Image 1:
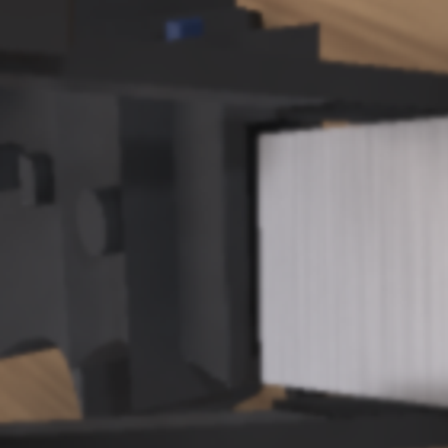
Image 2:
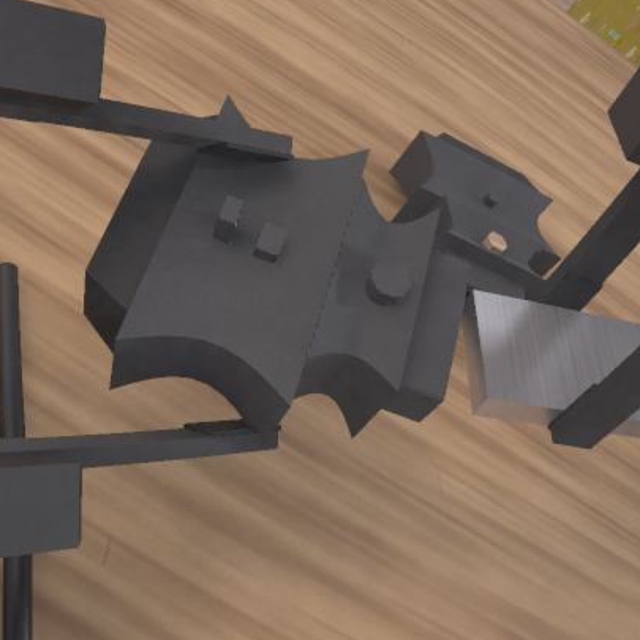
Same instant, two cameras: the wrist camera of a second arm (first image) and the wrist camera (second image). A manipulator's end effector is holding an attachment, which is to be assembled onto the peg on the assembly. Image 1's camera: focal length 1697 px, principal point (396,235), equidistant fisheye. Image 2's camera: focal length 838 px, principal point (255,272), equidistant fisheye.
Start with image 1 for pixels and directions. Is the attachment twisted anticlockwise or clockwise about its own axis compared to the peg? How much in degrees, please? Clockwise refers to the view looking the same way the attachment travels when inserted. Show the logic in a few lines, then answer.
Across its leading end, its midline runs from (273,92) to (279,376)
Matched to the peg, that would run from (292,91) to (260,379)
So it's rolled about 9° clockwise
Answer: 9° clockwise
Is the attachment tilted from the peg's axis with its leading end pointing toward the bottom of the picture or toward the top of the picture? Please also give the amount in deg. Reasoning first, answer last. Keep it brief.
Leading end at (275,237)
50 mm back along its center line: (75,151)
If it were straight, that would be at (72,238)
The difference has a component of 86.6 px toward the top of the picture
At about 7.68 px/mm, that's 86.6 / 7.68 = 11.3 mm
Its back end leans asin(11.3 / 50) = 13° that way, so its leading end points toward the bottom of the picture
Answer: 13° down
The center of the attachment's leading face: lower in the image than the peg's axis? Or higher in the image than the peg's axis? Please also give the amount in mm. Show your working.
Leading end at (275,237), peg at (286,258)
Gap along the axis ≈ 4.7 mm
Pushed straight on, it lands at (300,237)
Its miss has a component of 20.7 px toward the top of the picture
Scale that way ≈ 9.74 px/mm
Offset = 20.7 / 9.74 = 2.1 mm
Answer: 2.1 mm higher
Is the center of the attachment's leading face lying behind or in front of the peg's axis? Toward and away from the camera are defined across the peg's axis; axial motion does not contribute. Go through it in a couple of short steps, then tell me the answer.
Image 1: leading end at (275,237), peg at (286,258)
Image 2: leading end at (446,342), peg at (473,350)
Let g be the gap along the axis, d the offset away from image 1's camera, and s the offset downward in image 1
s ≈ -2.1 mm
In image 1 it looks 1.2 mm out along the axis: 0.54 g - 0.84 d - 0.01 s = 1.2
In image 2 it looks 5.3 mm out along the axis: 0.91 g + 0.33 d - 0.26 s = 5.3
Solving: g = 4.6 mm, d = 1.6 mm
Answer: Behind
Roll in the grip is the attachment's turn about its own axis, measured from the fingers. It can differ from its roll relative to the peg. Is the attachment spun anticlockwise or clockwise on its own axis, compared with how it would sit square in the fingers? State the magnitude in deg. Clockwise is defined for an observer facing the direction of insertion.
30° anticlockwise
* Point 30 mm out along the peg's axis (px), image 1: (149,256)
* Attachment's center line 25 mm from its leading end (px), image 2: (327,296)
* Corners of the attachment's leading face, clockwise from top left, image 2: (472,262), (444,401), (418,424), (448,292)
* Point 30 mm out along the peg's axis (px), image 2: (325,324)
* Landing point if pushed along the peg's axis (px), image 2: (468,346)
